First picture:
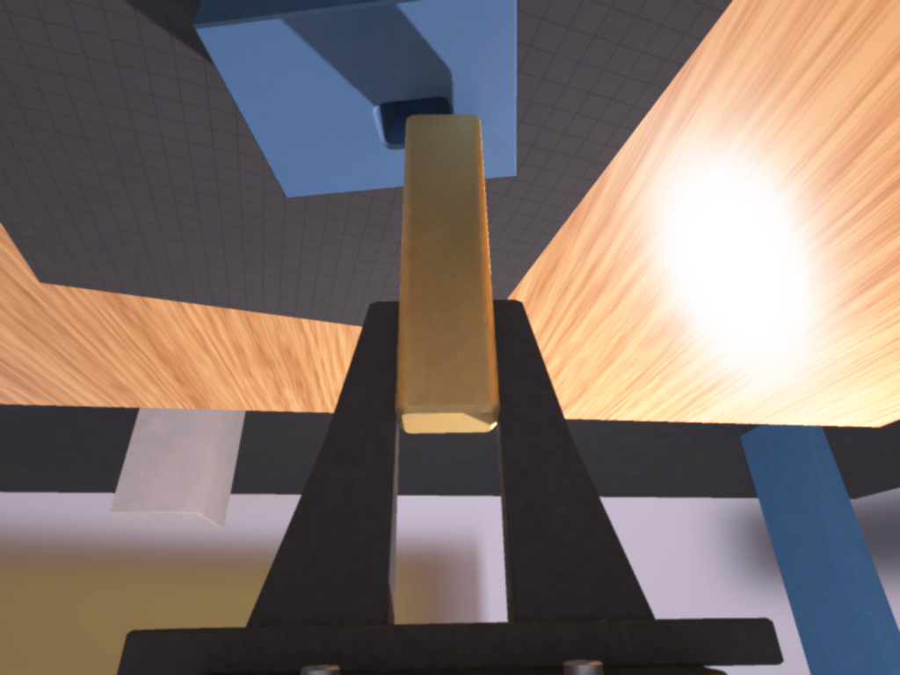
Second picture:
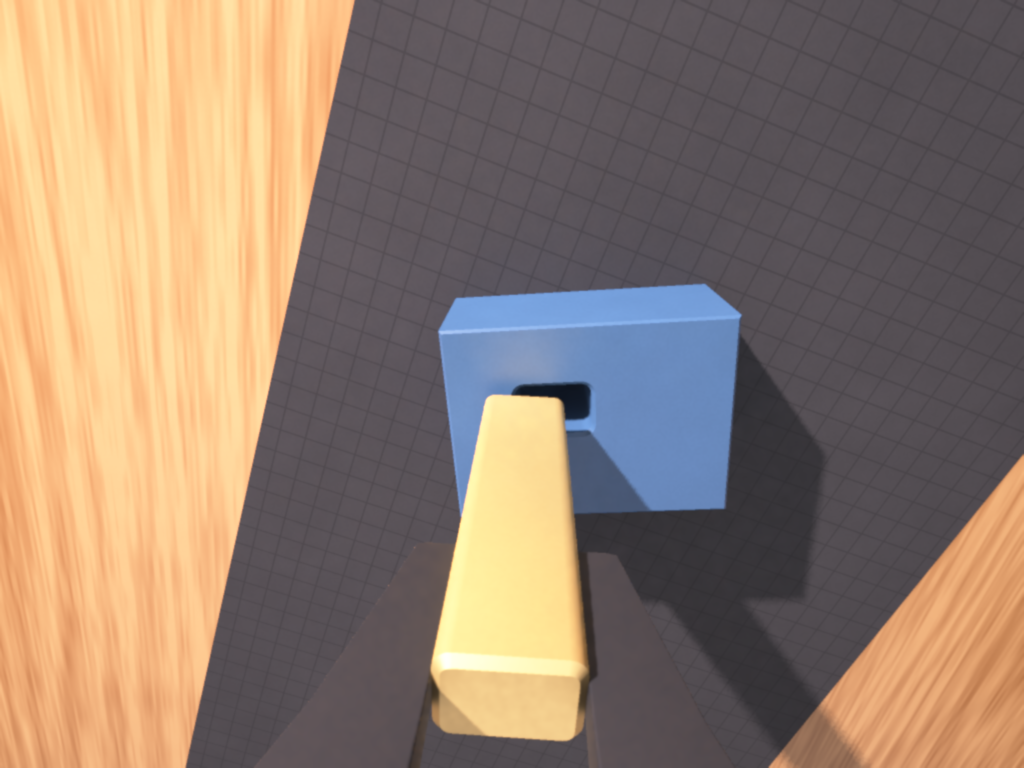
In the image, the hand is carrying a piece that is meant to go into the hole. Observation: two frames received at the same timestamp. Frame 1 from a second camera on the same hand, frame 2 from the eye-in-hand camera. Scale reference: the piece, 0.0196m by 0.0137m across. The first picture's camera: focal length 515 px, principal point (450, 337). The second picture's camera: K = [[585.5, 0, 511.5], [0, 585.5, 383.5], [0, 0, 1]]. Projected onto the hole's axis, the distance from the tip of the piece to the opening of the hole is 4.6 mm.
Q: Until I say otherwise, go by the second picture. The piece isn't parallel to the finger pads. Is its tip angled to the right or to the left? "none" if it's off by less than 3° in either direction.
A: none
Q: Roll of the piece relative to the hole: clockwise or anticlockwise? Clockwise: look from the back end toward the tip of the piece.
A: clockwise
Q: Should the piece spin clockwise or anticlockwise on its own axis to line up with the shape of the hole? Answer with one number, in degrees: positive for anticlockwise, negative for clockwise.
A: 6
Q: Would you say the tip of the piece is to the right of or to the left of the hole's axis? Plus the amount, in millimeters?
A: left, 7.7 mm
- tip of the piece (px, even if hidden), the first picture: (443, 133)
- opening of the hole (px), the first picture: (415, 124)
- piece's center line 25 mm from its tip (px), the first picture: (444, 202)
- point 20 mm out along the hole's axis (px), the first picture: (414, 177)
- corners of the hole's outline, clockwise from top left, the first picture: (374, 106), (448, 98), (453, 141), (385, 148)
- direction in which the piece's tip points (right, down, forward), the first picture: [-0.02, -0.88, 0.48]
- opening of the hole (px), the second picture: (553, 411)
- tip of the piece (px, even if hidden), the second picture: (523, 419)
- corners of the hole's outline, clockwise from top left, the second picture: (513, 388), (591, 384), (592, 433), (517, 436)
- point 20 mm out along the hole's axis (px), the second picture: (555, 447)
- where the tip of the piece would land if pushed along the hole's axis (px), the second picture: (524, 411)
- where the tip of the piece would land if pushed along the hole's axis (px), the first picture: (443, 121)
